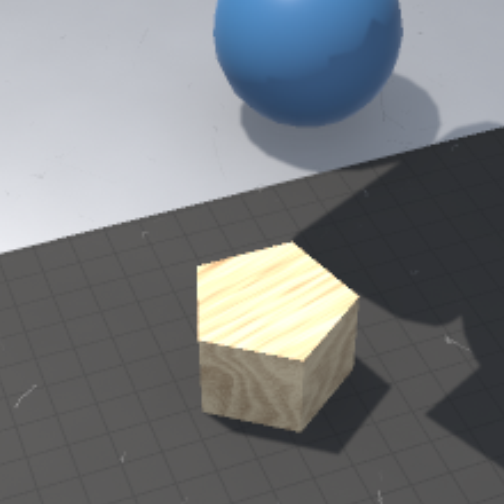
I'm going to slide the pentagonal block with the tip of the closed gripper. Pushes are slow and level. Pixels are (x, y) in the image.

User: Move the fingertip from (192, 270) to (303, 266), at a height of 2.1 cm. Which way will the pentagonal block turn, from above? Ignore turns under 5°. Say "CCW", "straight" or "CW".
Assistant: CW
